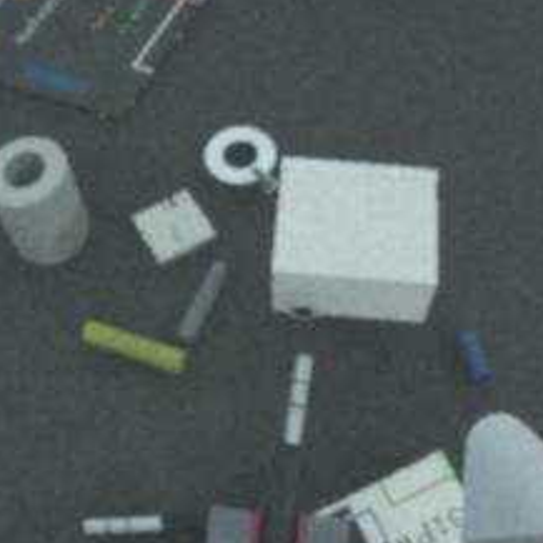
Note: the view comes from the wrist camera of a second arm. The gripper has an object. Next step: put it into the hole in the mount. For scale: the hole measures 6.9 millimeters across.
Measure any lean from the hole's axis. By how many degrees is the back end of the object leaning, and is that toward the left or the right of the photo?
4°, toward the left.
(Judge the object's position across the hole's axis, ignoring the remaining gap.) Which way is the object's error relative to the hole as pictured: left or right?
Right
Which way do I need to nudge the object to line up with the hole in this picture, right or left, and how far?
Left, 2.0 mm
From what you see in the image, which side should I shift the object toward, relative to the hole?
The left
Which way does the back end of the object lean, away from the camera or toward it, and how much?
Away from the camera, 7 degrees.
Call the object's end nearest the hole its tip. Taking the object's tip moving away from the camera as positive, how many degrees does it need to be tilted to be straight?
7°
